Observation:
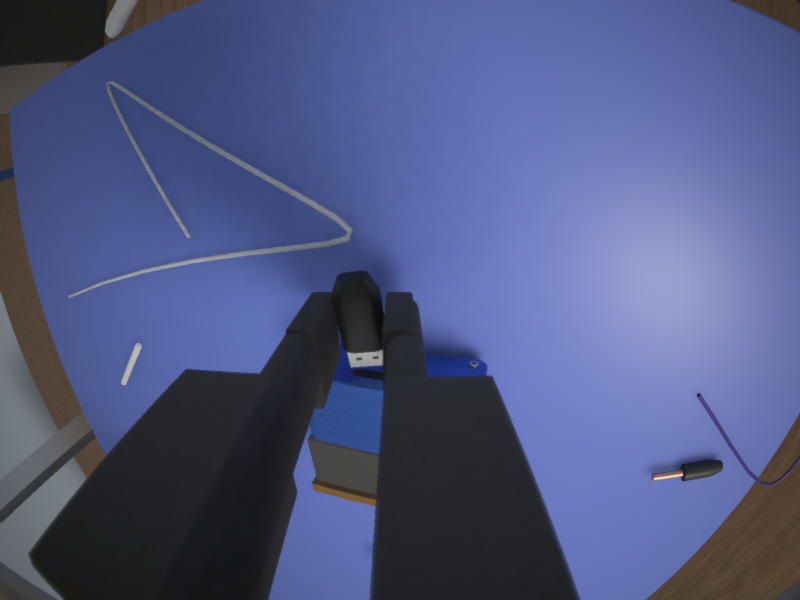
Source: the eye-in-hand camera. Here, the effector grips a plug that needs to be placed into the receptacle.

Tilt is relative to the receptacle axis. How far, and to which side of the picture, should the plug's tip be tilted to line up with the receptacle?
5.0° to the left
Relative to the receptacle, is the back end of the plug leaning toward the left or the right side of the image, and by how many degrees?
Toward the left side, 5.0 degrees
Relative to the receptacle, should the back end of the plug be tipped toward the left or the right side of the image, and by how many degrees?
Toward the right side, 5.0 degrees
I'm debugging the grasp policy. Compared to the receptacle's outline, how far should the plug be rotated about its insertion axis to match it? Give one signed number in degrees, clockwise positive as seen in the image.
16.4°
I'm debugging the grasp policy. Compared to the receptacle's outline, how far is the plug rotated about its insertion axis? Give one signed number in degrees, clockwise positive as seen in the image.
-16.4°
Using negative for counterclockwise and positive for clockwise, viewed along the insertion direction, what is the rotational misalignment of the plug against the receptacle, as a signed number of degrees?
-16.4°
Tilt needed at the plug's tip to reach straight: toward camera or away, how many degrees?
Toward, 9.6°
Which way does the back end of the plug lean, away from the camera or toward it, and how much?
Toward the camera, 9.6 degrees.
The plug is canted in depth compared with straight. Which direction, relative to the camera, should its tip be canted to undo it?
Toward the camera
